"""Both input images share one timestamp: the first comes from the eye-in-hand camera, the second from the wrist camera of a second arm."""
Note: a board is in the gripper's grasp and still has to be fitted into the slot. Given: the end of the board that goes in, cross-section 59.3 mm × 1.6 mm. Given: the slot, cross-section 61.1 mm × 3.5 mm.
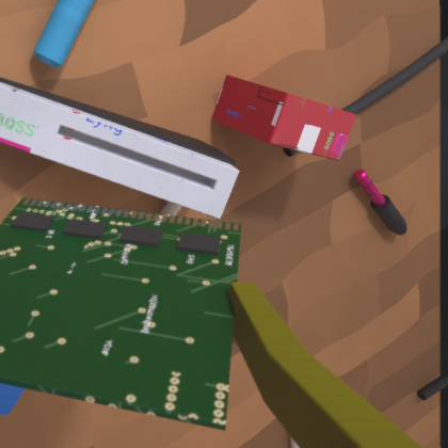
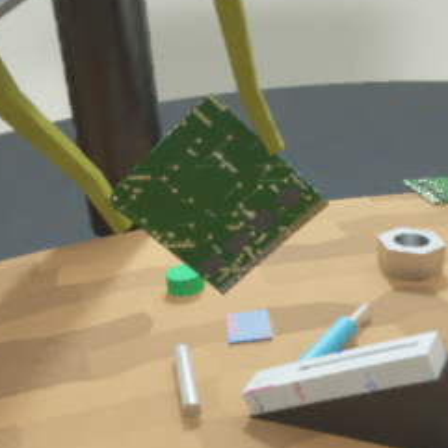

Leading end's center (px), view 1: [126, 212]
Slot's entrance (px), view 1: [137, 158]
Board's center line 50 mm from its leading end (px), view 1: [70, 333]
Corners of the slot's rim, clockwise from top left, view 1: [60, 125], [216, 181], [213, 189], [57, 134]
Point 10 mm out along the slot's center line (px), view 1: [141, 163]
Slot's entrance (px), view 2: [354, 356]
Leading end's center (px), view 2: [274, 250]
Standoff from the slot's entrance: 58.6 mm
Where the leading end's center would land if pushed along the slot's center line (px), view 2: [332, 367]
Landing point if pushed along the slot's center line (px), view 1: [109, 166]

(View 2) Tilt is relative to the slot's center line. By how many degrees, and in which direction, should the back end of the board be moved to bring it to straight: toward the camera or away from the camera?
8°, away from the camera

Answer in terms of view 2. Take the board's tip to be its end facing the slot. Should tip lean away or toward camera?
toward

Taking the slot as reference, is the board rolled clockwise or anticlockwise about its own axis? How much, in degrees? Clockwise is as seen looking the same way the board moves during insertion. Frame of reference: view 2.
Anticlockwise, 19°

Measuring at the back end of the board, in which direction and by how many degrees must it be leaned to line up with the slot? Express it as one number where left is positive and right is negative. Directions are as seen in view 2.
-20°

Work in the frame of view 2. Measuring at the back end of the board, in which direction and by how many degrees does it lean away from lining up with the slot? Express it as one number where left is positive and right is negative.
+20°

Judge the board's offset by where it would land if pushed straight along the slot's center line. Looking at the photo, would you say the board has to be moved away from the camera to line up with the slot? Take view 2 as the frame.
Yes

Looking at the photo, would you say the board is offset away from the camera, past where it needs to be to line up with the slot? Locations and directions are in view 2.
No

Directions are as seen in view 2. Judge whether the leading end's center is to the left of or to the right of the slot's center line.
Left

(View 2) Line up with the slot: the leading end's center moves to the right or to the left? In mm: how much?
Right, 10.6 mm
